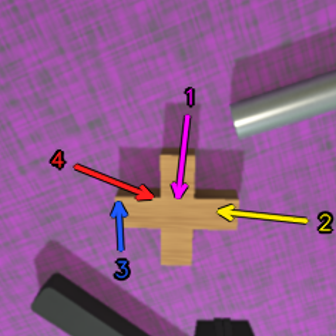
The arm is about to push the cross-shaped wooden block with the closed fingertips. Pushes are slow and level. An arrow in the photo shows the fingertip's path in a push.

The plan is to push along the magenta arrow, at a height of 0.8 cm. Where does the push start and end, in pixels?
From [187, 116] to [178, 196]

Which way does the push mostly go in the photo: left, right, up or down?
down

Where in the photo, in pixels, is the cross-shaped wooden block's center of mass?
[177, 208]

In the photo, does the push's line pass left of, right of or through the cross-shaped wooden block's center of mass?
Through it

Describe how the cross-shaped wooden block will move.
It slides along with almost no turn.
